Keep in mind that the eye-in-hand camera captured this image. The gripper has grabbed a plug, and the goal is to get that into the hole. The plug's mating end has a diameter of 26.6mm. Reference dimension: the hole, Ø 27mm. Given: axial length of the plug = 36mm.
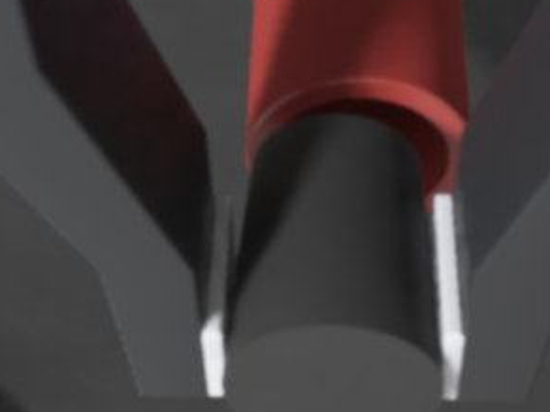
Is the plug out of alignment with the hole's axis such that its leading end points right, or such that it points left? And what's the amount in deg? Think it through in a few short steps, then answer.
Leading end at [336, 172]
30 mm back along its center line: [332, 347]
If it were straight, that would be at [335, 347]
The difference has a component of 2.7 px left
At about 7.78 px/mm, that's 2.7 / 7.78 = 0.3 mm
Its rear end leans asin(0.3 / 30) = 1° that way, so its leading end points right
Answer: 1° right

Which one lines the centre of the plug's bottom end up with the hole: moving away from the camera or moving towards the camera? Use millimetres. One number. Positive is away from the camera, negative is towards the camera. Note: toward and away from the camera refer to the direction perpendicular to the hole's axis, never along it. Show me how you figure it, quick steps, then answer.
Leading end at [336, 172], hole at [358, 160]
Gap along the axis ≈ 7.5 mm
Pushed straight in, it lands at [336, 134]
Its miss has a component of 26.3 px towards the camera
Scale that way ≈ 4.54 px/mm
Offset = 26.3 / 4.54 = 5.8 mm
Answer: +5.8

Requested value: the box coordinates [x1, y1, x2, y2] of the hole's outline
[269, 97, 449, 217]

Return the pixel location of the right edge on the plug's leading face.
[421, 173]

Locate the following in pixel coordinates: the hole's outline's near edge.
[359, 97]

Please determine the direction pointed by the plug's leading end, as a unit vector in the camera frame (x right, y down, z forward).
[0.06, -0.77, 0.64]

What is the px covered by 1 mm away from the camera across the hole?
4.4
